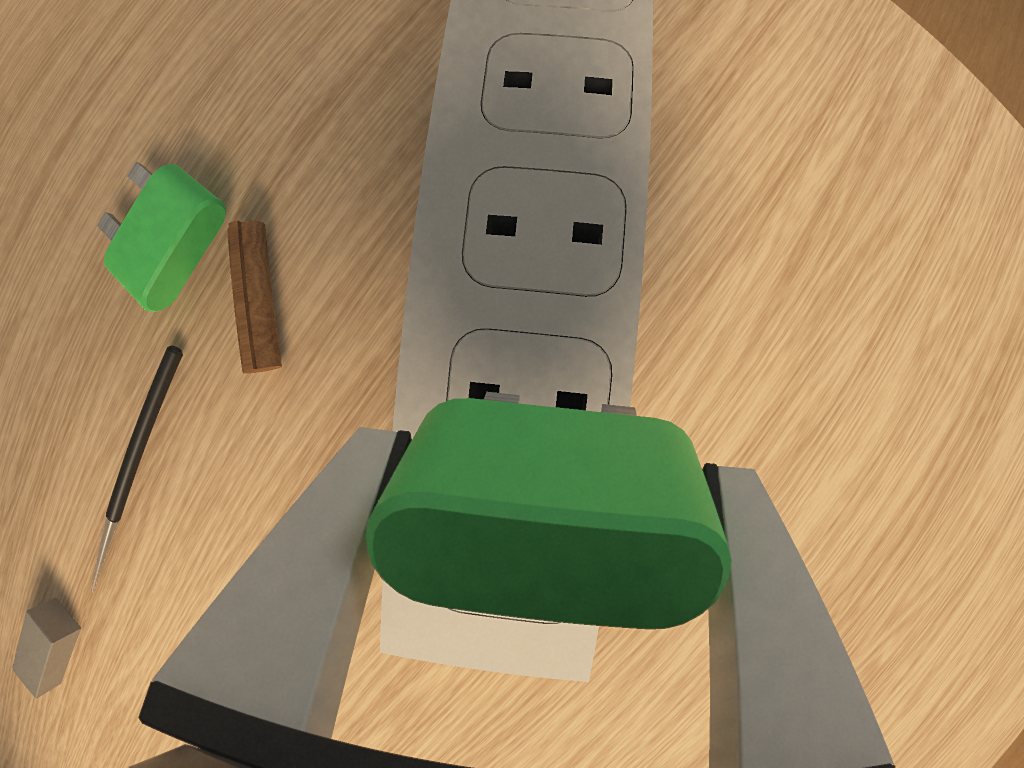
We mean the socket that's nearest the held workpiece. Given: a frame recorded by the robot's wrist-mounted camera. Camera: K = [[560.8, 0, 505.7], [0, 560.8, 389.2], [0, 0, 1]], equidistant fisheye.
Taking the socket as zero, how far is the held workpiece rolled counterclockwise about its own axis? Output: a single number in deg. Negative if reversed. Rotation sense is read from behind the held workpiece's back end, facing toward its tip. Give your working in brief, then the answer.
Across its tip, its midline runs from (486, 400) to (633, 415)
Matched to the socket, that would run from (486, 400) to (633, 415)
So it's rolled about 0°
So: 0

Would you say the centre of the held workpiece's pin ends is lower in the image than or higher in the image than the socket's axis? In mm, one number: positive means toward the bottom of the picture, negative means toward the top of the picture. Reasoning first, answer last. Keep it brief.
Tip at (560, 407), socket at (527, 398)
Gap along the axis ≈ 32.6 mm
Pushed straight in, it lands at (558, 400)
Its miss has a component of 1.6 px toward the bottom of the picture
Scale that way ≈ 4.02 px/mm
Offset = 1.6 / 4.02 = 0.4 mm
So: 0.4

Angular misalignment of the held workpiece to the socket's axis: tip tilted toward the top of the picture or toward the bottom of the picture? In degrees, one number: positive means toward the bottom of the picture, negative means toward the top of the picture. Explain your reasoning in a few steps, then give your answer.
Tip at (560, 407)
30 mm back along its center line: (553, 496)
If it were straight, that would be at (562, 420)
The difference has a component of 78.4 px toward the bottom of the picture
At about 7.04 px/mm, that's 78.4 / 7.04 = 11.1 mm
Its back end leans asin(11.1 / 30) = 22° that way, so its tip points toward the top of the picture
So: -22

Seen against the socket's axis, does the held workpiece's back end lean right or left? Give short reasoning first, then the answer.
Tip at (560, 407)
30 mm back along its center line: (553, 496)
If it were straight, that would be at (562, 420)
The difference has a component of 7.8 px left
At about 7.13 px/mm, that's 7.8 / 7.13 = 1.1 mm
Its back end leans asin(1.1 / 30) = 2° that way, so its tip points right
So: left
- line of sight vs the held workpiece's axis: 25°
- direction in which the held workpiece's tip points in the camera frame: [0.12, -0.40, 0.91]
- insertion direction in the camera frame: [0.09, -0.03, 1.00]
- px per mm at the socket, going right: 4.0
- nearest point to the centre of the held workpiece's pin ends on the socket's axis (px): (519, 405)
